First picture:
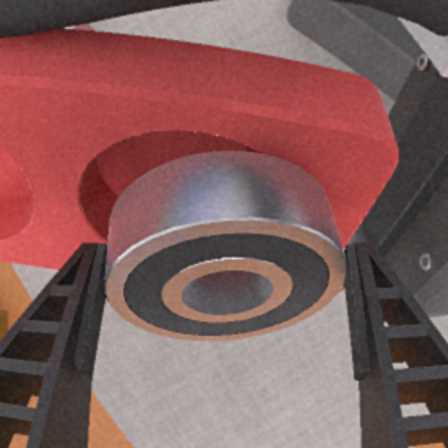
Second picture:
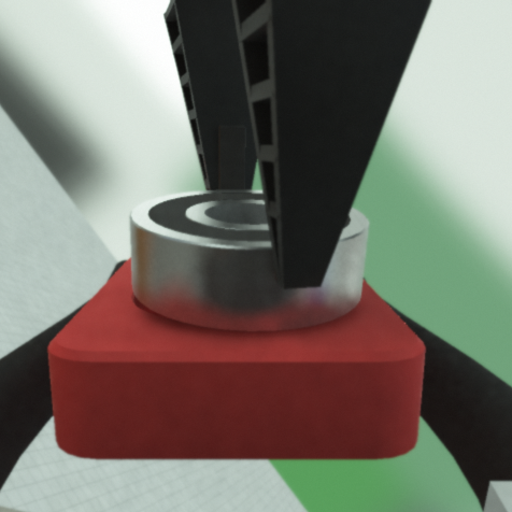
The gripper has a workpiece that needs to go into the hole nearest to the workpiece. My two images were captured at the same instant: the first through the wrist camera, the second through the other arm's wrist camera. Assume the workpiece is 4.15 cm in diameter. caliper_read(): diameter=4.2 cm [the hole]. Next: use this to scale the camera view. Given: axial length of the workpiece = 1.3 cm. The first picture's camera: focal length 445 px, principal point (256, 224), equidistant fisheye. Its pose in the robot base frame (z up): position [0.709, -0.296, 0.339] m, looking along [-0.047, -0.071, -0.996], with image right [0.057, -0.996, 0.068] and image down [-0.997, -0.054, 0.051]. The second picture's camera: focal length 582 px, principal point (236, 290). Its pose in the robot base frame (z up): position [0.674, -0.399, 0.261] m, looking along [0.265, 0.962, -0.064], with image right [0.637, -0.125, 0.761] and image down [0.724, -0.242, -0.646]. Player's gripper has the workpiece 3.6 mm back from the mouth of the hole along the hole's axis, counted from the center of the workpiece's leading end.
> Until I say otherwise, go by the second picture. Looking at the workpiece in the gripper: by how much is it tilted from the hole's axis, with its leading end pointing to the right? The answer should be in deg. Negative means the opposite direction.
-2

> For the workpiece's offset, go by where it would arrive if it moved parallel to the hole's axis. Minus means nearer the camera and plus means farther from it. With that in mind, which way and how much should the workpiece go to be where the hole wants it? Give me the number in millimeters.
+6.7 mm

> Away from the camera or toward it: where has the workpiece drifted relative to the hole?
Toward it

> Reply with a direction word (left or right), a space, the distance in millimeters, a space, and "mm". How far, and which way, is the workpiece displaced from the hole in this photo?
right 0.9 mm

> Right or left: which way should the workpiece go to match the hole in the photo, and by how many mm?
Left, 0.9 mm

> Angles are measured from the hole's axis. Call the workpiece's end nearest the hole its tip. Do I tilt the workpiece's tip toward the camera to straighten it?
Yes.

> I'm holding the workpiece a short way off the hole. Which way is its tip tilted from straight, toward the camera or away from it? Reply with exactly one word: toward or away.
away
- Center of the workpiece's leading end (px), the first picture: (221, 232)
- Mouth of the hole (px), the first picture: (186, 215)
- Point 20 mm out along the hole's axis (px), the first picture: (176, 310)
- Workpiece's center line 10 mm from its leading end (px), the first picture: (226, 278)
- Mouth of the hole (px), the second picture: (241, 292)
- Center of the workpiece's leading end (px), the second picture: (246, 283)
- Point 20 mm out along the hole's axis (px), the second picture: (242, 189)
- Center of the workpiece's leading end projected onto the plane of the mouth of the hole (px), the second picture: (246, 301)
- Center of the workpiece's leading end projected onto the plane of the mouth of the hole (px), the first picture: (222, 217)

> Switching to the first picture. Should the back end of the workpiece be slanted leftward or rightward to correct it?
It should be slanted leftward.

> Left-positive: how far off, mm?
-6.8 mm

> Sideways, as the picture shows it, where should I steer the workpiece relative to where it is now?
Further left
